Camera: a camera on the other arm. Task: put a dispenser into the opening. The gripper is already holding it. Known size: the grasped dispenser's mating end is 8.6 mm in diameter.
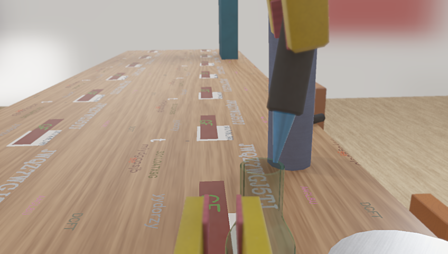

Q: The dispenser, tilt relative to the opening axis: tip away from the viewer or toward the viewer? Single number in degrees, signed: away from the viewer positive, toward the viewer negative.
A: -17
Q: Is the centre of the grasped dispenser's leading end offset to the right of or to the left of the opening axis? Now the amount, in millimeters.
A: 5 mm right
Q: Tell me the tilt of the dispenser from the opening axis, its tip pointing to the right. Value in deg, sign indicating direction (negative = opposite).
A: -9
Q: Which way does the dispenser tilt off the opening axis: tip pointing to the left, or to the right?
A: Left
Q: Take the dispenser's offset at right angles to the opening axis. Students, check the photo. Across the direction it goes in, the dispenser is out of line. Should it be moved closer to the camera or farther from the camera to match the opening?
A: Farther
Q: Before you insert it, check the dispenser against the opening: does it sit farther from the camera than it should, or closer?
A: Closer
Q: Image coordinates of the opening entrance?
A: [262, 165]
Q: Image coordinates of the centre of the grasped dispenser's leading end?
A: [275, 162]
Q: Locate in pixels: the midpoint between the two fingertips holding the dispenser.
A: [297, 40]
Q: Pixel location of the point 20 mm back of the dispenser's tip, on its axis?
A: [284, 109]
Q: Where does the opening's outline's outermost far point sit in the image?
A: [262, 158]
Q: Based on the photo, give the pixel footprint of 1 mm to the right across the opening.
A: 2.5
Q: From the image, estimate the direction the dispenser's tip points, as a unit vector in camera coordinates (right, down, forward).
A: [-0.18, 0.98, 0.02]
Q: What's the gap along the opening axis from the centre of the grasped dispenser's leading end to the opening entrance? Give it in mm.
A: 5 mm
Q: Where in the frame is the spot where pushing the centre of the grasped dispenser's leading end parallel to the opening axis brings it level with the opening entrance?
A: [274, 174]
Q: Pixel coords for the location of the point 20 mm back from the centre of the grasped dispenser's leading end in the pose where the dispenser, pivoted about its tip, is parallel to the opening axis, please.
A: [276, 110]
